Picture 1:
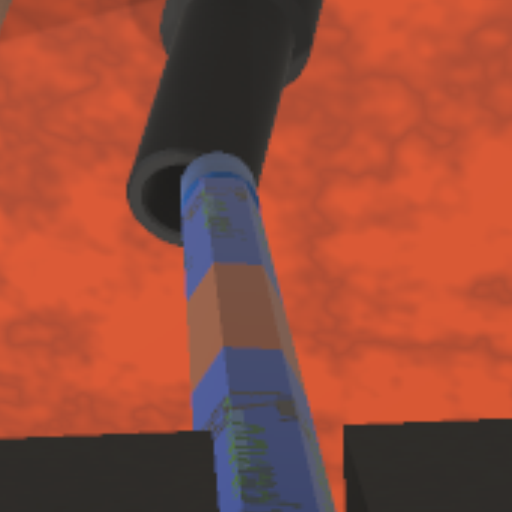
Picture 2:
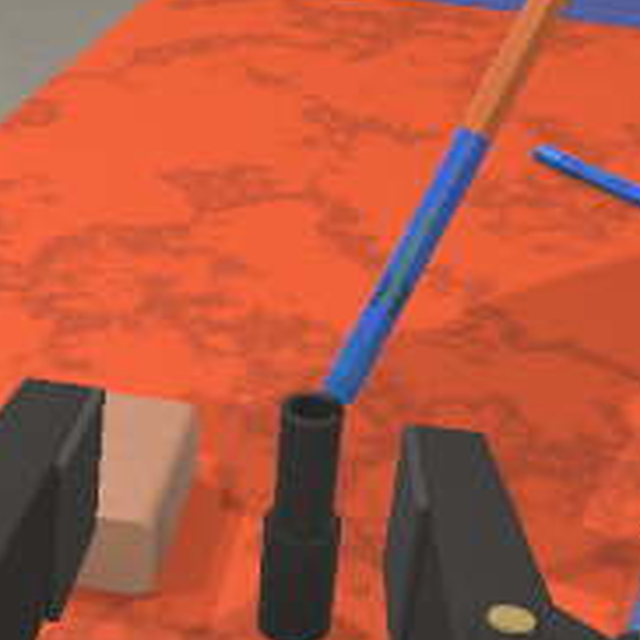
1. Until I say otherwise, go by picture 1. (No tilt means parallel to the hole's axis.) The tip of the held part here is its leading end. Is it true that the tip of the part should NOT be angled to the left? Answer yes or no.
yes

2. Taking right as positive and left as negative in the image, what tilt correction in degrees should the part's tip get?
3°

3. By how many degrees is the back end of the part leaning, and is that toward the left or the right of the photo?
3°, toward the right.

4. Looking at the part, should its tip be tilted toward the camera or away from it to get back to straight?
toward

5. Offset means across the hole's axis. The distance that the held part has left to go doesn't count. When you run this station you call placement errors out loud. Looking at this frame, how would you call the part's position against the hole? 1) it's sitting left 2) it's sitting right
2

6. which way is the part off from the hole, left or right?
right

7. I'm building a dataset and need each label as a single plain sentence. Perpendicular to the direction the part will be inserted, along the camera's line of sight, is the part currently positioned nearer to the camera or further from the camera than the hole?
It is positioned nearer to the camera.

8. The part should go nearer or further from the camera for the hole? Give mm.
Further, 4 mm.

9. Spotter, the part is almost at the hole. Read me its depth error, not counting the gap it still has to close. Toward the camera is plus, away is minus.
+4 mm
